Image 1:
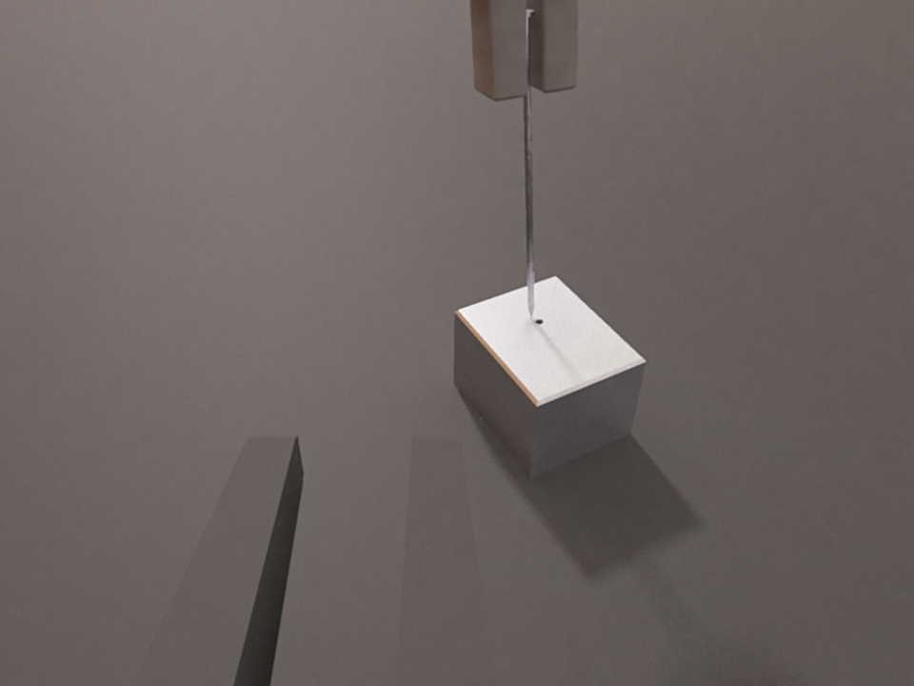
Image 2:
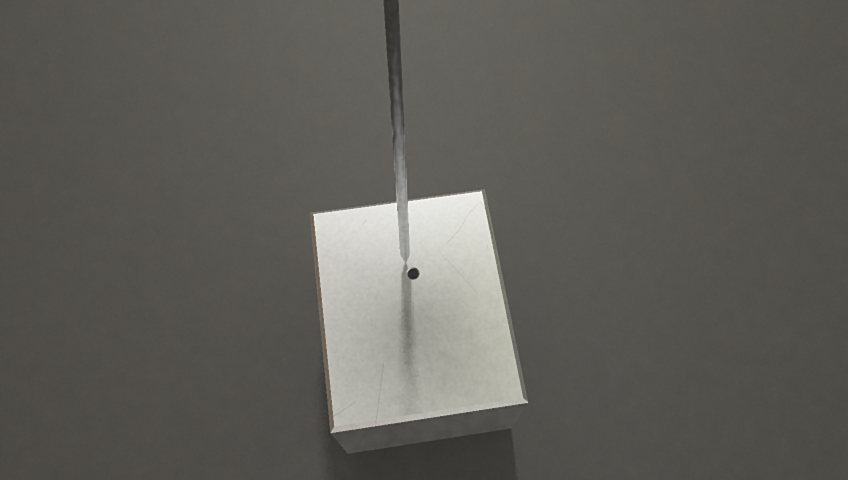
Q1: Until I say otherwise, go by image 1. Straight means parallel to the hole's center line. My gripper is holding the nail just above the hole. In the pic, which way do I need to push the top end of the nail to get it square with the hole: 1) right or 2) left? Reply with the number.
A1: 1
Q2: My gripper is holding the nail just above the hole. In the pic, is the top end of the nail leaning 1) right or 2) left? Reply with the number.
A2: 2
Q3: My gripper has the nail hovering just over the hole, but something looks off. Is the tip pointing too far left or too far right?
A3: Too far right.
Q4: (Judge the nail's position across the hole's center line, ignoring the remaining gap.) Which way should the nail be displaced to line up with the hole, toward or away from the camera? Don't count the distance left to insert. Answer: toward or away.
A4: toward
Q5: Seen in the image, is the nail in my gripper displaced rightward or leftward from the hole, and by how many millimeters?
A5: Leftward, 2.3 mm
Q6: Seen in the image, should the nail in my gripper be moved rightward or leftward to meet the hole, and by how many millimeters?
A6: Rightward, 2.3 mm
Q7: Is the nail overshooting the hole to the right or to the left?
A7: left
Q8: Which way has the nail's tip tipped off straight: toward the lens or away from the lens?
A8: Toward the lens, by 10°.
